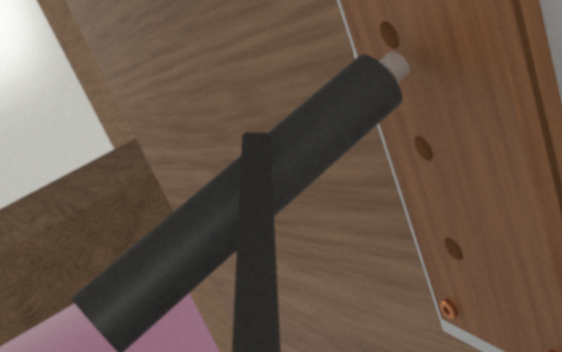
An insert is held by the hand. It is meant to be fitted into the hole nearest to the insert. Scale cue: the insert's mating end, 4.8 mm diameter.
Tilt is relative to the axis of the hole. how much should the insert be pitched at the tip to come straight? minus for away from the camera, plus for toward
-4.7°

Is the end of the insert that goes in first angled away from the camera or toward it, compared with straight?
toward

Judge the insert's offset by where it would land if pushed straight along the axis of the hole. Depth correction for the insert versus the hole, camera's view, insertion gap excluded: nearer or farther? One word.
farther

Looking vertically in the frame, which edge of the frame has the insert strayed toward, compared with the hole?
The bottom edge

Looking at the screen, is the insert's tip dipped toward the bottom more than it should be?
No

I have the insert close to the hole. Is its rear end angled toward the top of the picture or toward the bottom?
Bottom
